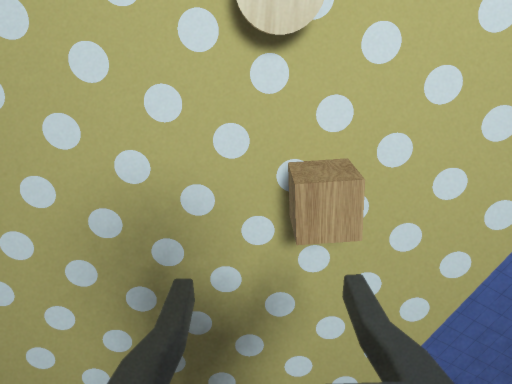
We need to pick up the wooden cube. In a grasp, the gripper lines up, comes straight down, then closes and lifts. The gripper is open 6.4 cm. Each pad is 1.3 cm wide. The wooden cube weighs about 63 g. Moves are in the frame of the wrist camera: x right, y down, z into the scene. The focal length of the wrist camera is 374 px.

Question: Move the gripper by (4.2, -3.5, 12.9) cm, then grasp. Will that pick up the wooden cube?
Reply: Yes.

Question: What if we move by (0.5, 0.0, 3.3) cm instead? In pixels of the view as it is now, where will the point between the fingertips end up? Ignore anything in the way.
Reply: (276, 272)

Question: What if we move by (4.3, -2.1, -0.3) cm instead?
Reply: (370, 241)

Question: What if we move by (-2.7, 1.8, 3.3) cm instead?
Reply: (213, 308)
